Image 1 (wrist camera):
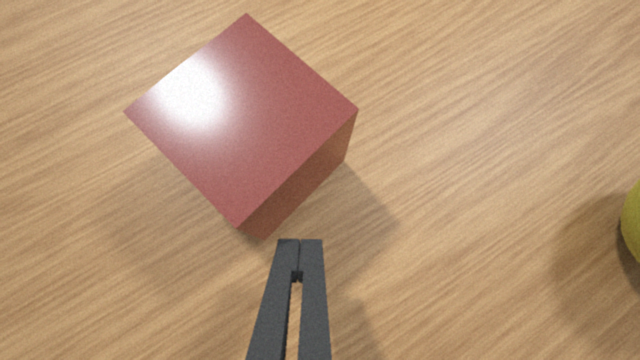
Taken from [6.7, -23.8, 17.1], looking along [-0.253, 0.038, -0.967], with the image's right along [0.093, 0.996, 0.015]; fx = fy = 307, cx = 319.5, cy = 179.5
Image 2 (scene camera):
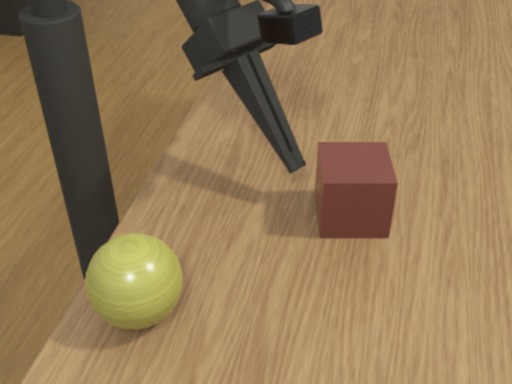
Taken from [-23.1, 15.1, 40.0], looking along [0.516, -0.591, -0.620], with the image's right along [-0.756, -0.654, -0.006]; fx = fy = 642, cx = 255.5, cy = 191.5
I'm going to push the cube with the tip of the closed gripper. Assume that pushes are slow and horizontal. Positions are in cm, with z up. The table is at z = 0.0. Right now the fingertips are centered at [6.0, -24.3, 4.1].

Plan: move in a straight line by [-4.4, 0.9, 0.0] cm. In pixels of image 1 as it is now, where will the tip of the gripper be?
[313, 144]

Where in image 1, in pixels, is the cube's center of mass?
[256, 141]

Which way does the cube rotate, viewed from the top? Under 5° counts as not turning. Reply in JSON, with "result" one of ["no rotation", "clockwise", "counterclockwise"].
{"result": "counterclockwise"}

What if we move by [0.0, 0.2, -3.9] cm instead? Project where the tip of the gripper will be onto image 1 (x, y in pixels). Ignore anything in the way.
[307, 248]

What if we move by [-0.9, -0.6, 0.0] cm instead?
[284, 223]

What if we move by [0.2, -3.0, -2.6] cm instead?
[241, 256]

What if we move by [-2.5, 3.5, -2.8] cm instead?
[364, 193]

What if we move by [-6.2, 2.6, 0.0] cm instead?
[346, 104]

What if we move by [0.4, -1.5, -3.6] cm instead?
[274, 258]

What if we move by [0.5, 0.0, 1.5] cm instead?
[298, 256]
